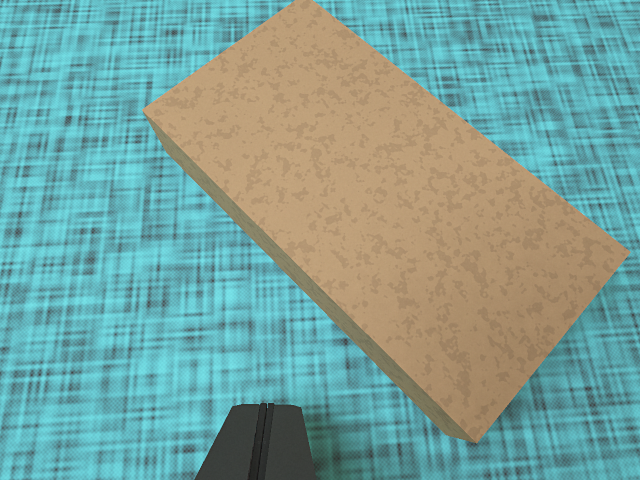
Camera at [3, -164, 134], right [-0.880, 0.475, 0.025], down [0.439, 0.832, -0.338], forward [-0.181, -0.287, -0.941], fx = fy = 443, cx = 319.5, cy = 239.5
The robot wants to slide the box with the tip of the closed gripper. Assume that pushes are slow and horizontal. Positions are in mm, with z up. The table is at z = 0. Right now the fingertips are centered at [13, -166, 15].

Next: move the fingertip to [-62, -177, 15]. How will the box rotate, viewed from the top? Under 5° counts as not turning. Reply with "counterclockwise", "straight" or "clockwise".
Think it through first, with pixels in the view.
The push goes from [267, 413] to [488, 242].
In the view, it goes mostly right.
The center of mass is at [369, 196]. Projected to the push's height, it's at [371, 191].
The push's line passes below the center of mass.
Pushing right, below the center of mass, turns it counterclockwise.
Answer: counterclockwise

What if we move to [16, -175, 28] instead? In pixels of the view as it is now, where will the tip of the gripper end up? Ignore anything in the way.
[234, 381]

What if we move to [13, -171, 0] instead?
[264, 395]
